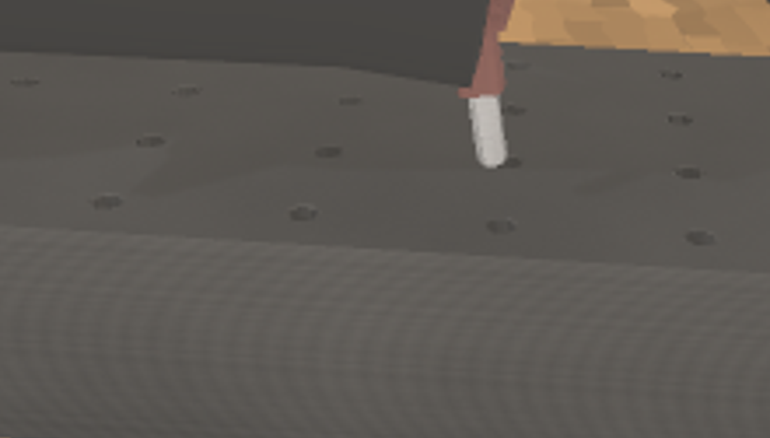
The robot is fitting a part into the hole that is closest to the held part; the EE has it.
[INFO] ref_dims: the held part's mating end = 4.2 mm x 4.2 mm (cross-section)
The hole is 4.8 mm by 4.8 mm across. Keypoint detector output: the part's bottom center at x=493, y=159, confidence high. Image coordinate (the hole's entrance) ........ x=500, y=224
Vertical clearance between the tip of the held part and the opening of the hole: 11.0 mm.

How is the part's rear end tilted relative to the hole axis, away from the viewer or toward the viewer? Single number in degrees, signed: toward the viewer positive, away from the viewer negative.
6

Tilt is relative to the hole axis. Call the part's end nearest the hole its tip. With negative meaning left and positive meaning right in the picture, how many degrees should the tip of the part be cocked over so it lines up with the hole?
-10°

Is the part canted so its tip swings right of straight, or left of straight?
Right
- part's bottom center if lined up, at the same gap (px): x=503, y=160
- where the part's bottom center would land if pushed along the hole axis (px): x=490, y=224
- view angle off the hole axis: 63°
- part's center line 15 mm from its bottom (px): x=479, y=70
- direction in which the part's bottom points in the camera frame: [0.15, 0.78, 0.60]
